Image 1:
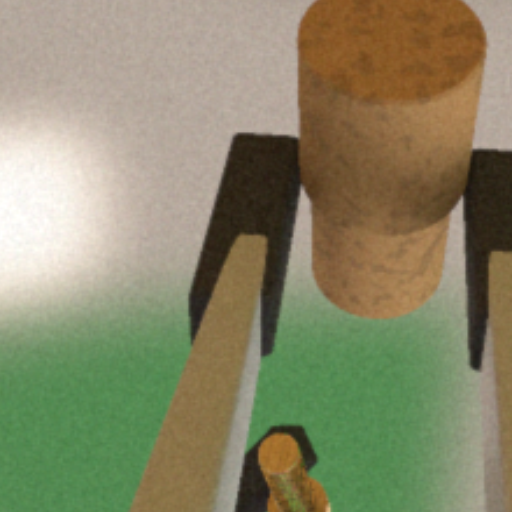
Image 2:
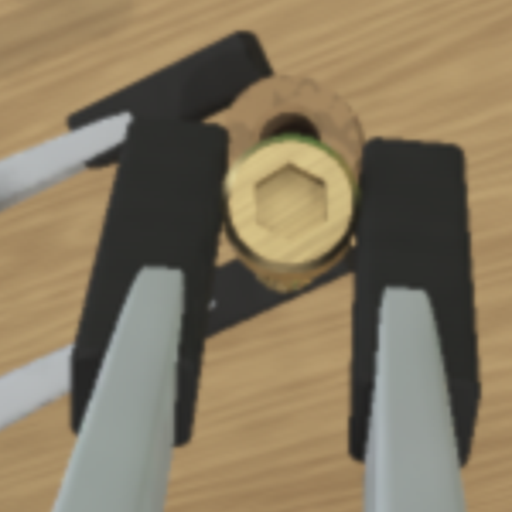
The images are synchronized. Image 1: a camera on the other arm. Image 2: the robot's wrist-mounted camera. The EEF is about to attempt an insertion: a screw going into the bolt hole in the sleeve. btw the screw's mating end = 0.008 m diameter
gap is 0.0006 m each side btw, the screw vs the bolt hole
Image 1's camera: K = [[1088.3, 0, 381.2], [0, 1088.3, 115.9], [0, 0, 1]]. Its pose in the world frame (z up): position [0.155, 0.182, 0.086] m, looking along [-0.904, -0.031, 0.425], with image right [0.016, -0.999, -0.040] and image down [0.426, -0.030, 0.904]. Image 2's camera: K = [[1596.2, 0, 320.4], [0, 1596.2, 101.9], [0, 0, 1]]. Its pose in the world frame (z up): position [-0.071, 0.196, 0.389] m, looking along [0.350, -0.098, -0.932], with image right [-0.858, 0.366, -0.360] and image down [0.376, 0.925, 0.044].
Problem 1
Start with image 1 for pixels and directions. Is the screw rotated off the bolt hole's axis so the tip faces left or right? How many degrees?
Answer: 6 degrees left
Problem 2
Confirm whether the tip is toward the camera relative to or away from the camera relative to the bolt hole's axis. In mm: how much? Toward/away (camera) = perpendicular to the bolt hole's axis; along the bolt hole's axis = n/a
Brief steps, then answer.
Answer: Tip at (278, 453), bolt hole at (377, 262)
Gap along the axis ≈ 54.5 mm
Pushed straight in, it lands at (268, 284)
Its miss has a component of 21.9 px toward the camera
Scale that way ≈ 5.55 px/mm
Offset = 21.9 / 5.55 = 3.9 mm
=> 3.9 mm toward
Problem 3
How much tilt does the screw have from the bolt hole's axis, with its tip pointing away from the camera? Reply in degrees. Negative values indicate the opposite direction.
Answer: -5
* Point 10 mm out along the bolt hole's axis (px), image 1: (374, 299)
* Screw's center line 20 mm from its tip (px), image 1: (292, 489)
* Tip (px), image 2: (286, 256)
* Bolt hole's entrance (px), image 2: (289, 142)
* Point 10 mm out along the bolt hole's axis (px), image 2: (286, 137)
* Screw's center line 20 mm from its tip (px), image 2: (288, 229)
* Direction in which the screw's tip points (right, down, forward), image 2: [-0.03, 0.23, 0.97]
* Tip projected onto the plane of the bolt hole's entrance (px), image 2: (301, 258)
